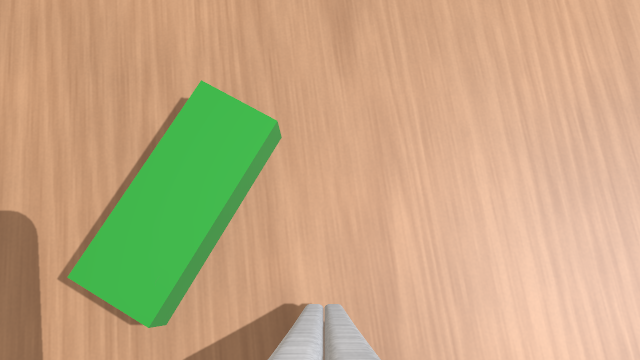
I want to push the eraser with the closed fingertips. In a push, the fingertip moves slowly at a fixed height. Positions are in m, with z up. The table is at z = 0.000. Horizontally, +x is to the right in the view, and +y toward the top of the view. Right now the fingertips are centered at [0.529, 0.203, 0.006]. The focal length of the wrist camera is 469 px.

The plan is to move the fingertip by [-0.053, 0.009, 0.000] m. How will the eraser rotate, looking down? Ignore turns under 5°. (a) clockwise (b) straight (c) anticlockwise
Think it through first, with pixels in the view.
The push goes from [323, 320] to [105, 283].
In the view, it goes mostly left.
The center of mass is at [184, 201].
The push's line passes below the center of mass.
Pushing left, below the center of mass, turns it clockwise.
Answer: a

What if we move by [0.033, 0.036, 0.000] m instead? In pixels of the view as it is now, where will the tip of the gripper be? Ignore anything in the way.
[453, 173]

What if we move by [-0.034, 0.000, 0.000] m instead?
[178, 320]

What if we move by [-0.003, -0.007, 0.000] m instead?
[311, 353]

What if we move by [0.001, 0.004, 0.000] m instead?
[329, 303]

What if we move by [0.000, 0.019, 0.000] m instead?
[323, 240]

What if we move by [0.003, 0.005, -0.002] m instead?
[336, 300]
